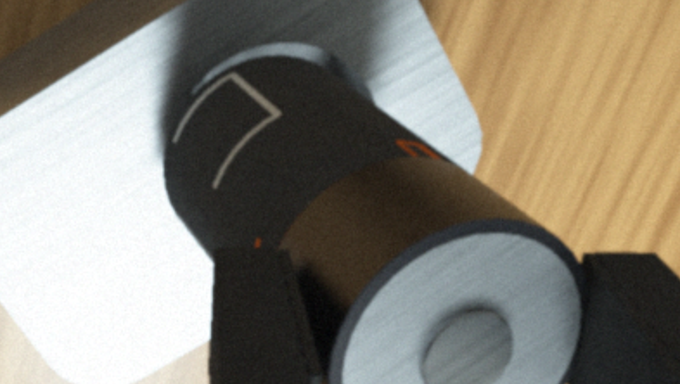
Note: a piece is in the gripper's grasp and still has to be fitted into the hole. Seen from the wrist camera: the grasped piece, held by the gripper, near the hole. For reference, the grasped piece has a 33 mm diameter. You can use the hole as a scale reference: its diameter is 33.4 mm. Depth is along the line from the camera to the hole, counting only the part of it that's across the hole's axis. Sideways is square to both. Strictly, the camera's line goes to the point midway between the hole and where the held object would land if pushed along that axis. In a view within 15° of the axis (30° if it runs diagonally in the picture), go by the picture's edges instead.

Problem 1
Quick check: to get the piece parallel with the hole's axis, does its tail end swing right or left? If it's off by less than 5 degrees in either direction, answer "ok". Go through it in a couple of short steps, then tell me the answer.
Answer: Tip at [262, 155]
50 mm back along its center line: [416, 306]
If it were straight, that would be at [351, 310]
The difference has a component of 59.1 px right
At about 8.42 px/mm, that's 59.1 / 8.42 = 7.0 mm
Its tail end leans asin(7.0 / 50) = 8° that way, so its tip points left
=> Left
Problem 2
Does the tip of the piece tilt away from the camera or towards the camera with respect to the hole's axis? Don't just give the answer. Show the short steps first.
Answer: Tip at [262, 155]
50 mm back along its center line: [416, 306]
If it were straight, that would be at [351, 310]
The difference has a component of 31.3 px away from the camera
At about 6.96 px/mm, that's 31.3 / 6.96 = 4.5 mm
Its tail end leans asin(4.5 / 50) = 5° that way, so its tip points towards the camera
=> Towards
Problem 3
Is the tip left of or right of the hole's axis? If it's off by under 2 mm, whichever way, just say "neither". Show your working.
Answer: Tip at [262, 155], hole at [276, 145]
Gap along the axis ≈ 2.7 mm
Pushed straight in, it lands at [258, 149]
Its miss has a component of 17.5 px left
Scale that way ≈ 6.4 px/mm
Offset = 17.5 / 6.4 = 2.7 mm
=> Left
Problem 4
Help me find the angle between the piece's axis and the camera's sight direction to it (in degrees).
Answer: 31
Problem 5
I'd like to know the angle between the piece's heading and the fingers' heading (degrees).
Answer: 16
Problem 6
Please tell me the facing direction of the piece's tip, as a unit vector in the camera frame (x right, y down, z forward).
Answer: [-0.25, -0.42, 0.87]
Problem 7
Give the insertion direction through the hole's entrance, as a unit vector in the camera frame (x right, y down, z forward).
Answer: [-0.09, -0.43, 0.90]
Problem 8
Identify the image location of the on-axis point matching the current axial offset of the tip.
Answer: [280, 151]
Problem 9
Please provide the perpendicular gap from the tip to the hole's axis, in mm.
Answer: 2.9
